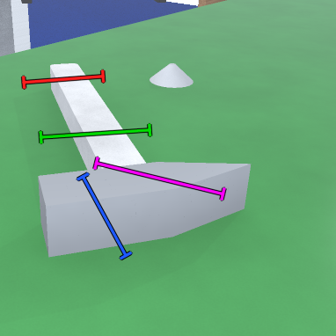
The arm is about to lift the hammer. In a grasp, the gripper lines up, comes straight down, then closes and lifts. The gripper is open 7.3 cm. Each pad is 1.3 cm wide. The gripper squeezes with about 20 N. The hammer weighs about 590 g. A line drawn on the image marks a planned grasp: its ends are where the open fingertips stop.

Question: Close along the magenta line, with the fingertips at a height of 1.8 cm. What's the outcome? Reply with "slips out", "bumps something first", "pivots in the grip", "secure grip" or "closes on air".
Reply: bumps something first
